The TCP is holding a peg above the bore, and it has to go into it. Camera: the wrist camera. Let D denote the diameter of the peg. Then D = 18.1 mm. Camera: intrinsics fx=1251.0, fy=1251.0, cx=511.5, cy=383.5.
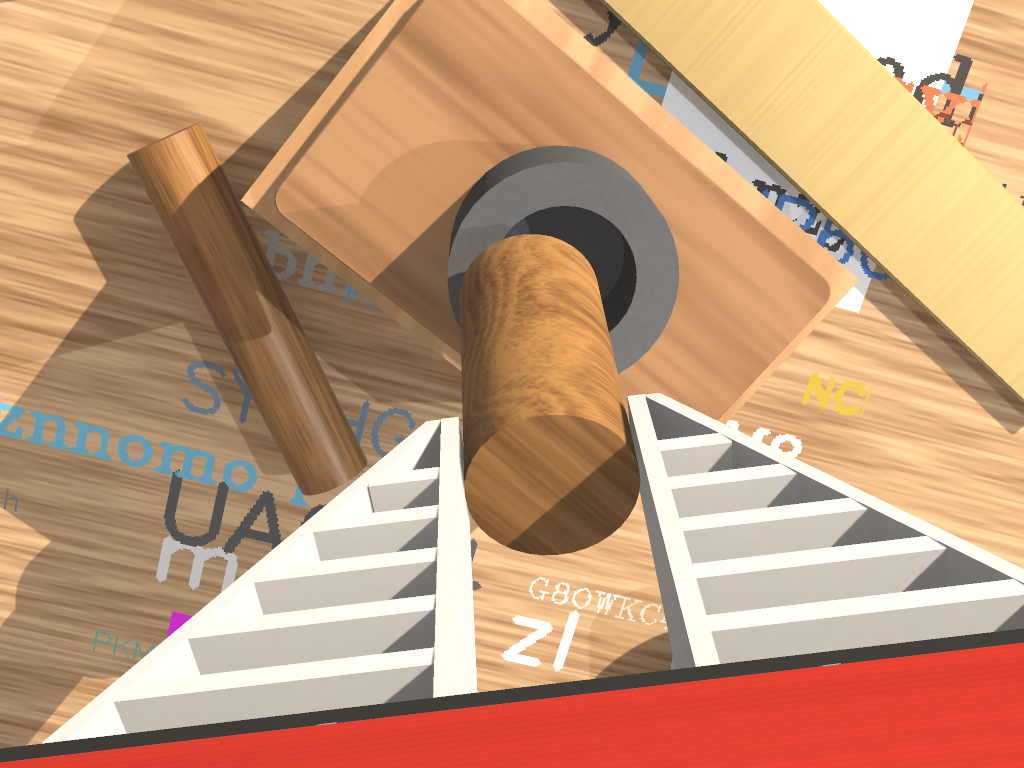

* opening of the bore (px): (563, 278)
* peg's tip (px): (529, 297)
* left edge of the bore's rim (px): (490, 279)
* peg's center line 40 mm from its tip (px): (552, 484)
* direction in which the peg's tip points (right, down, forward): [-0.05, -0.54, 0.84]
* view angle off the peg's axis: 29°
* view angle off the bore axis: 14°
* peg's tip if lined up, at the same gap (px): (564, 283)
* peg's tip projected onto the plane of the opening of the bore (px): (528, 292)
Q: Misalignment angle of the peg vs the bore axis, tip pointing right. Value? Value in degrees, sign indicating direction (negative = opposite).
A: -1
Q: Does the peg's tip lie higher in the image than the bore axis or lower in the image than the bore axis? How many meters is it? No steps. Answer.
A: lower, 0.002 m
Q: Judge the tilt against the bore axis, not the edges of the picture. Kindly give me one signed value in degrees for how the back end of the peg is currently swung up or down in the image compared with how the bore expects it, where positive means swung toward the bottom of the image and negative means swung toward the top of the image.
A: +14°
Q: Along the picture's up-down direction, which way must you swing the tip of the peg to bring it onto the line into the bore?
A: Downward
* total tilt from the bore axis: 14°
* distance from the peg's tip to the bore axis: 0.005 m
